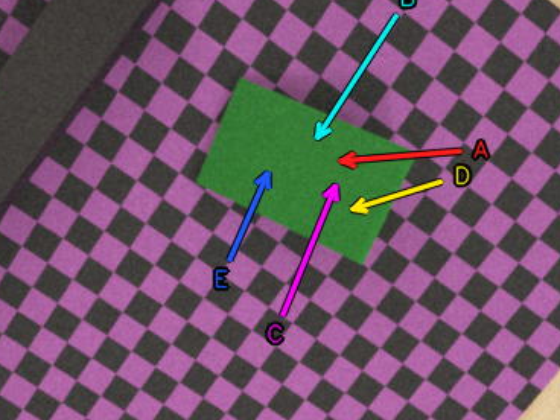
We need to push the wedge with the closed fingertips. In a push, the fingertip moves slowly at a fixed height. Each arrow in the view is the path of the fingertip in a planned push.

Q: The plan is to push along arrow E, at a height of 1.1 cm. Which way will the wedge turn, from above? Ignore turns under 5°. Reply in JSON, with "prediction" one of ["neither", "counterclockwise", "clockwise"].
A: {"prediction": "clockwise"}
